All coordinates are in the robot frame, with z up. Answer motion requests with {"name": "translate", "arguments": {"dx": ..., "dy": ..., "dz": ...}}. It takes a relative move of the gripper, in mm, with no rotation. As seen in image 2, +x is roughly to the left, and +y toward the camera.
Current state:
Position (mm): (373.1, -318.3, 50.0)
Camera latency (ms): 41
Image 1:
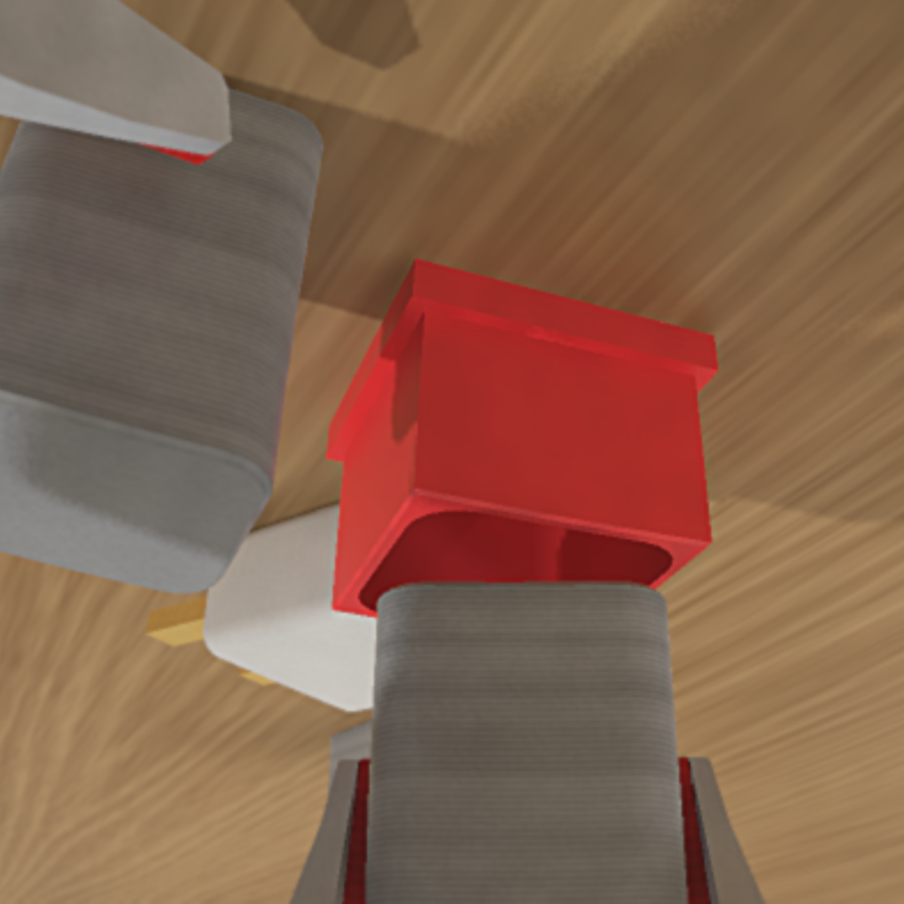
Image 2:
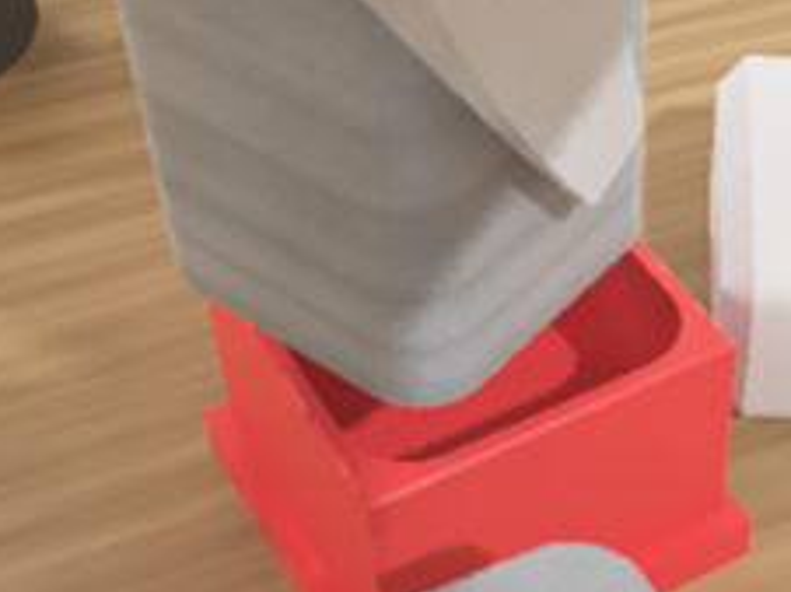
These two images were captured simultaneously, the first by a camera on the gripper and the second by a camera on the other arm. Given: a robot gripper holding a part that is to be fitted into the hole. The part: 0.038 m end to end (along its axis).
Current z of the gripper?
50.0 mm
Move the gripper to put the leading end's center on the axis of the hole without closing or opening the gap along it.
{"name": "translate", "arguments": {"dx": -3.3, "dy": -2.4, "dz": 0.0}}
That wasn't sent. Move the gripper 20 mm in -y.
{"name": "translate", "arguments": {"dx": 0.0, "dy": -20.0, "dz": 0.0}}
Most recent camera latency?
41 ms
